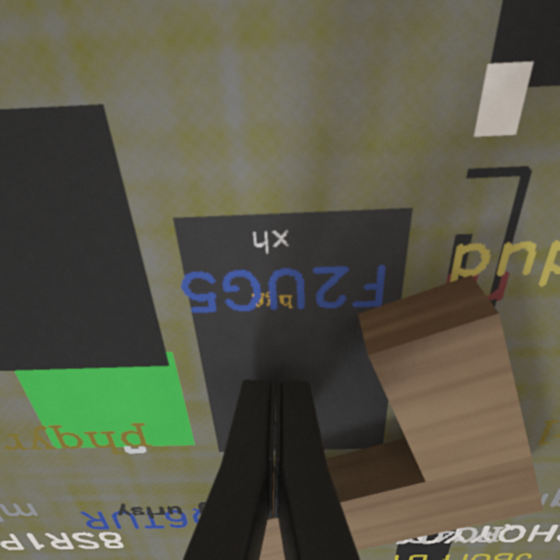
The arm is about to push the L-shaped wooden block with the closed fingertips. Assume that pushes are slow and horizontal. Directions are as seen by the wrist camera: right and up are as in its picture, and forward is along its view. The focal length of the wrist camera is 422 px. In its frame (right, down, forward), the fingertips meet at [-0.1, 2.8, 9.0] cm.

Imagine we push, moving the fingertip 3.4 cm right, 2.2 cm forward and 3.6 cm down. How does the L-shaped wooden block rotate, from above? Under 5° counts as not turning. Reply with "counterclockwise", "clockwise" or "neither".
counterclockwise
